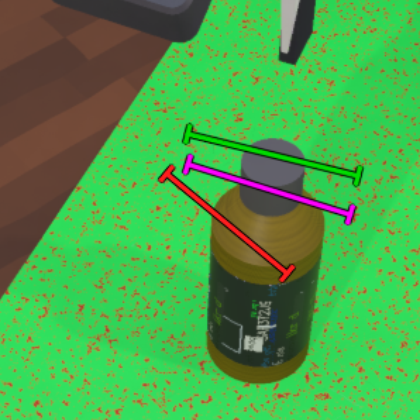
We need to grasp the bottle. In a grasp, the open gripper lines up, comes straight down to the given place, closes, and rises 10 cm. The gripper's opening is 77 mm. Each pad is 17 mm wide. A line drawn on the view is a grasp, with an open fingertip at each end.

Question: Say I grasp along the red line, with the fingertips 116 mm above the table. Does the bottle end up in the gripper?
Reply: No.
